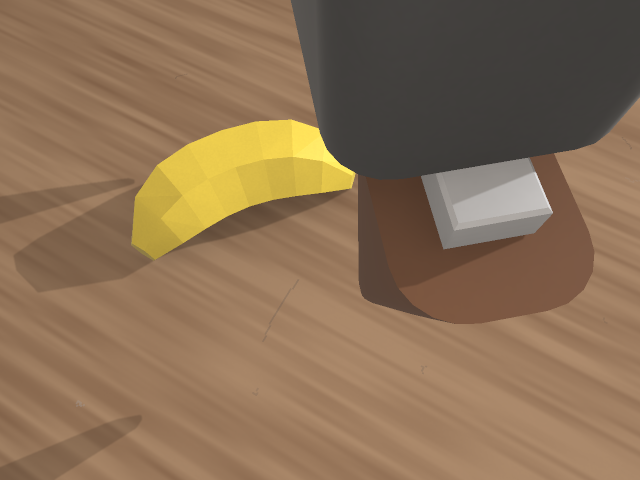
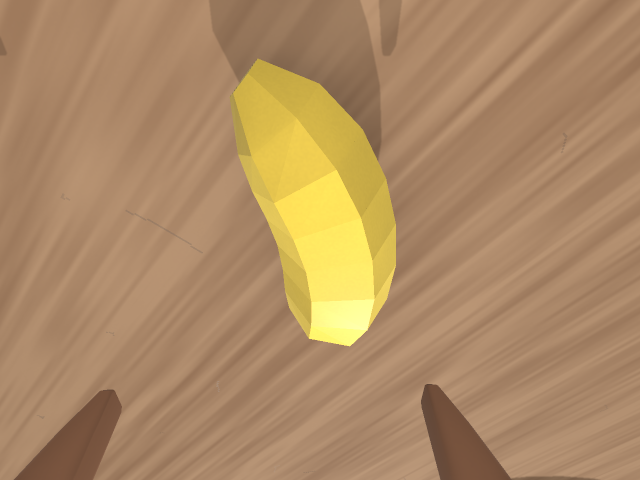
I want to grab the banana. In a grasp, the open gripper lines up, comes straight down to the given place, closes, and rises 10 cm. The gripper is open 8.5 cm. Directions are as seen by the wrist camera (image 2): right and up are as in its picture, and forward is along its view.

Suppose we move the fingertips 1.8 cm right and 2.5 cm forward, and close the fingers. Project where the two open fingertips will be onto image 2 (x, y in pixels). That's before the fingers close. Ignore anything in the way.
[208, 369] and [456, 365]

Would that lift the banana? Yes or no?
No
